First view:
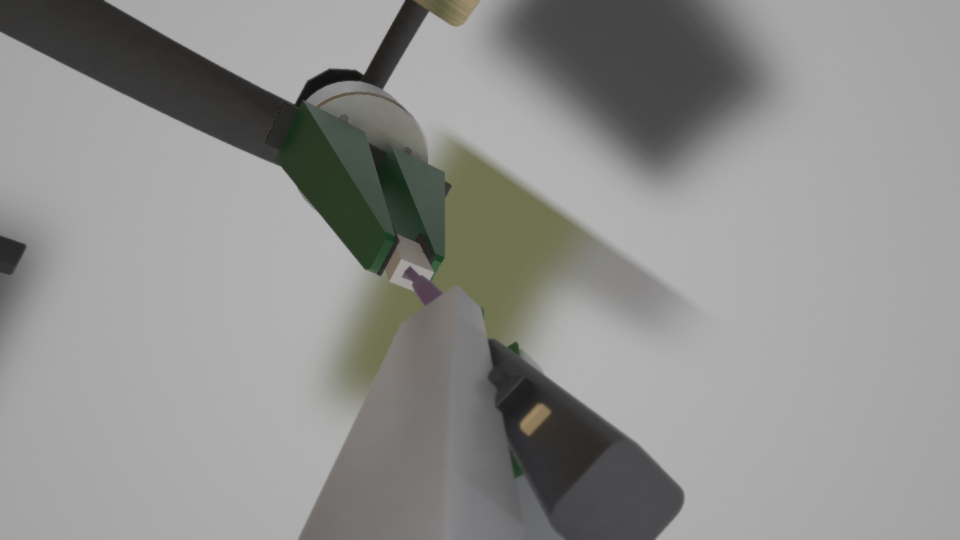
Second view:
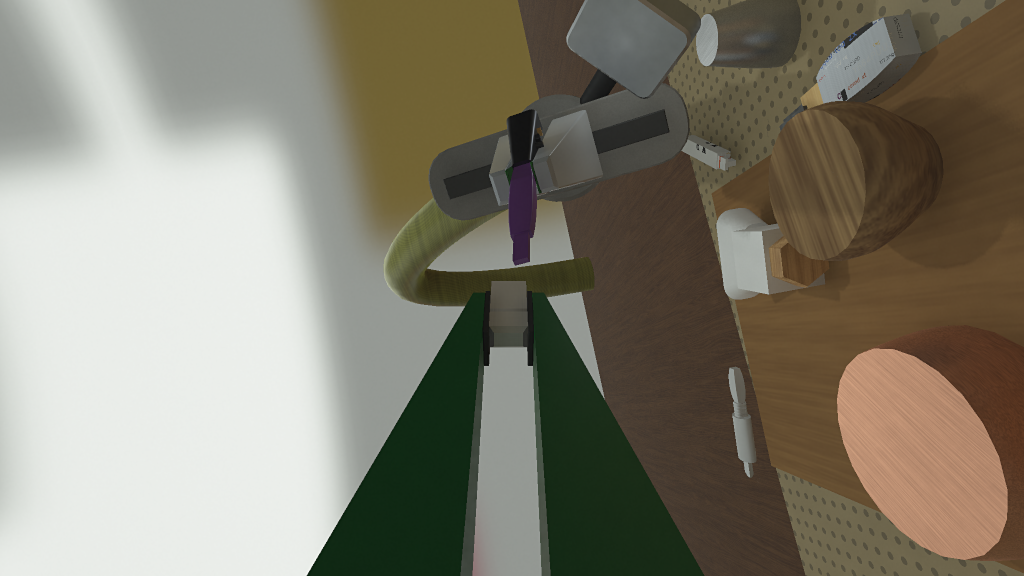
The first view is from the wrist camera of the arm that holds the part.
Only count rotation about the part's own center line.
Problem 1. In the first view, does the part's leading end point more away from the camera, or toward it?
away
